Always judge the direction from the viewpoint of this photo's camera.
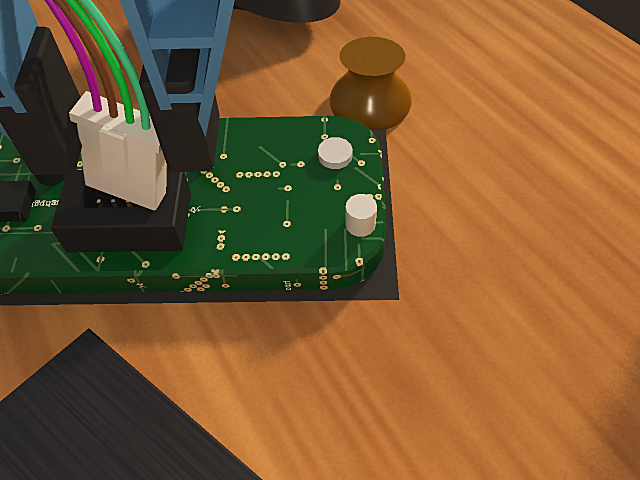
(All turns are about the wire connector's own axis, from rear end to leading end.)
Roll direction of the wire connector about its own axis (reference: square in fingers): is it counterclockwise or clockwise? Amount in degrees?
17° clockwise
